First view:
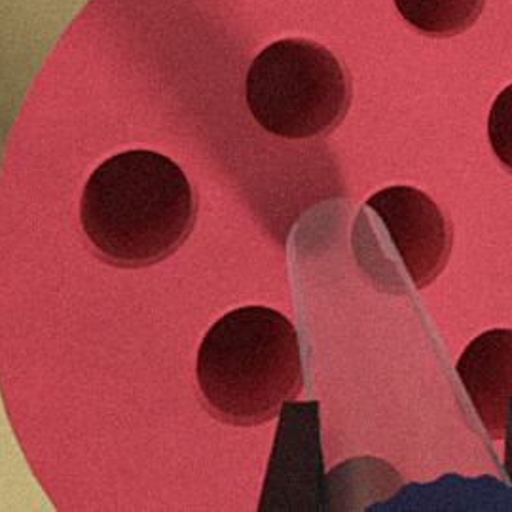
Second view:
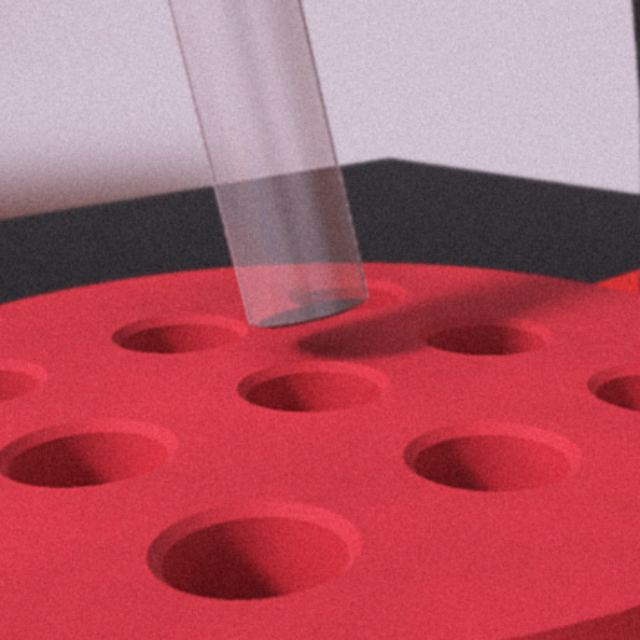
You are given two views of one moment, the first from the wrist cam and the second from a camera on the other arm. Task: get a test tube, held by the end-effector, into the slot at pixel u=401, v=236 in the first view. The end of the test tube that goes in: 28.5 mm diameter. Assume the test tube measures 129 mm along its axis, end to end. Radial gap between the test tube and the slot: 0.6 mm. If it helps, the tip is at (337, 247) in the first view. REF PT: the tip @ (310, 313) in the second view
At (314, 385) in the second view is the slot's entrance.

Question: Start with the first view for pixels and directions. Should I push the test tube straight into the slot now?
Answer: Not yet. Tilt the test tube's tail end 7° right and 11° up in the image, pivoting on its tip. Move the test tube 21.9 mm right. Then slide it straight in.
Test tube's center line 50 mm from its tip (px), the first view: (367, 342)
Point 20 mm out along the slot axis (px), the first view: (424, 251)
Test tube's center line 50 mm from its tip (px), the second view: (257, 97)
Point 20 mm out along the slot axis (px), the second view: (310, 296)
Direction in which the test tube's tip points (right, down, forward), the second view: [0.20, 0.94, 0.26]
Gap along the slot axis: 10.1 mm
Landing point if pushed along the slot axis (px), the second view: (311, 354)
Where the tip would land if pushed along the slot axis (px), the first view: (329, 239)
